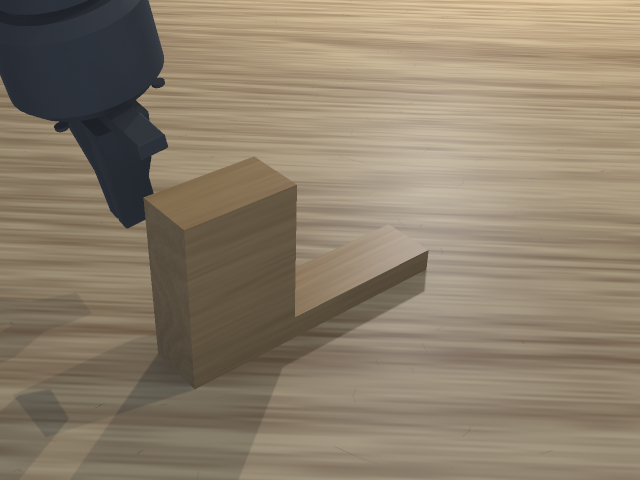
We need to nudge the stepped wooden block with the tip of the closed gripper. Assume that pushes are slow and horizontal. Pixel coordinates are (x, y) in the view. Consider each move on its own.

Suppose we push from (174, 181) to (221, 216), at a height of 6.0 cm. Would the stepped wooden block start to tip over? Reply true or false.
true

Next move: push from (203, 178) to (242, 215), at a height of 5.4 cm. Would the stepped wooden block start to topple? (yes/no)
yes

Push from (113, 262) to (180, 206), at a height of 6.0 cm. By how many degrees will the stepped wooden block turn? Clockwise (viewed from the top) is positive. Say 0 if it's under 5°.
15
